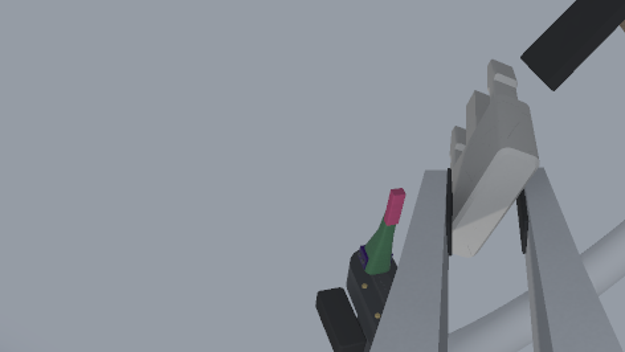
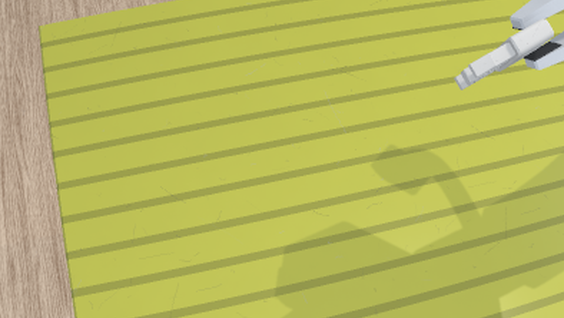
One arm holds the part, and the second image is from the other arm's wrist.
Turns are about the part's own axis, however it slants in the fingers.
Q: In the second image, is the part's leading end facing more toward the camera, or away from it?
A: Toward
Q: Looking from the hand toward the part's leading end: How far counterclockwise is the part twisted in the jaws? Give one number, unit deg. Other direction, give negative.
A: -26
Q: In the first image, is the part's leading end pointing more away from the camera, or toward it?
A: Away
